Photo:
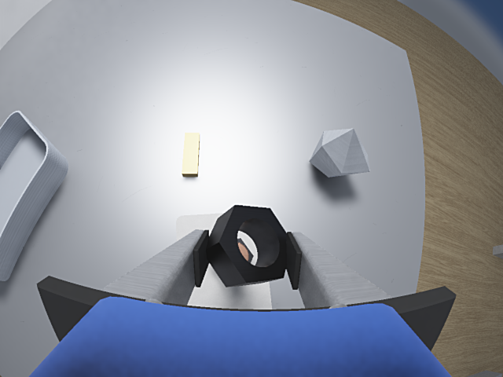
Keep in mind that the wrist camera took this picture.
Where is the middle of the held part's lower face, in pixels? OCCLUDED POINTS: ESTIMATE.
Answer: x=238, y=251

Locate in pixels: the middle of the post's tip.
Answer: x=234, y=256

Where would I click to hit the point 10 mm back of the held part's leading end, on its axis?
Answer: x=250, y=246

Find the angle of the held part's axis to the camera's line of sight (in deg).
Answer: 33

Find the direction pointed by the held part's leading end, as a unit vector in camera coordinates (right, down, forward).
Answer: [-0.54, 0.44, 0.72]

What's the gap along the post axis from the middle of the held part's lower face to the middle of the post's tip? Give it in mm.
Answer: Hard to tell when looking along the axis: roughly 34 to 50 mm. A side view would help.

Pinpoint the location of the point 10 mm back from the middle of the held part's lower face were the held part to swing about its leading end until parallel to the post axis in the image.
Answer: x=240, y=250

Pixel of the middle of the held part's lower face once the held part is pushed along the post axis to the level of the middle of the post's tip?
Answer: x=234, y=255

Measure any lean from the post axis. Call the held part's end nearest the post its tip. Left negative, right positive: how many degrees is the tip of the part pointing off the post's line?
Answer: -26°

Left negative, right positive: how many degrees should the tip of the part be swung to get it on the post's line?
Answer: 26°

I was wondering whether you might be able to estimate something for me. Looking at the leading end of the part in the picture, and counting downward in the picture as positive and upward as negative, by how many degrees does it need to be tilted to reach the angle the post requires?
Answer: -11°

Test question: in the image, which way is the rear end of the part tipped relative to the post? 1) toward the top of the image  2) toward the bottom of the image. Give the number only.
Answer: 1
